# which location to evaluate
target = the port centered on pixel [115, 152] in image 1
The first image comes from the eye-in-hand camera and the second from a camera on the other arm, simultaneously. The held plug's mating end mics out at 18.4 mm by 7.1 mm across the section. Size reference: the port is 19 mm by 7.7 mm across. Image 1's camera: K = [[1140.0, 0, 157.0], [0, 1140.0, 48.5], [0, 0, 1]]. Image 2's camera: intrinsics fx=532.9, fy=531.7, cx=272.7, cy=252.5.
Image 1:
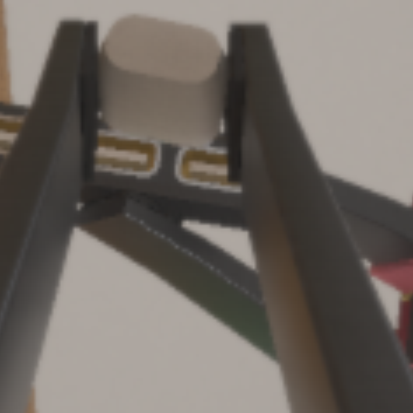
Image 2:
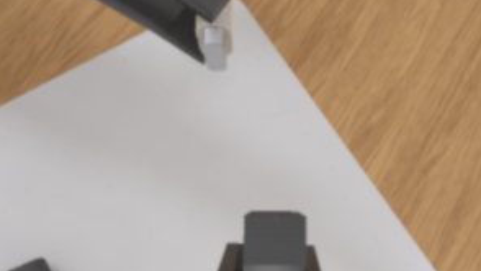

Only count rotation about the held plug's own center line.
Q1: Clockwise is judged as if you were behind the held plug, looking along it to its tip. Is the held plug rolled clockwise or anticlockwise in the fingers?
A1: Clockwise
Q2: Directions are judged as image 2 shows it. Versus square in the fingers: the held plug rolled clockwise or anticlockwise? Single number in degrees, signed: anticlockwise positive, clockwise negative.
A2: 12
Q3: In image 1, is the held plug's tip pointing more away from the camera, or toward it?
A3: Away
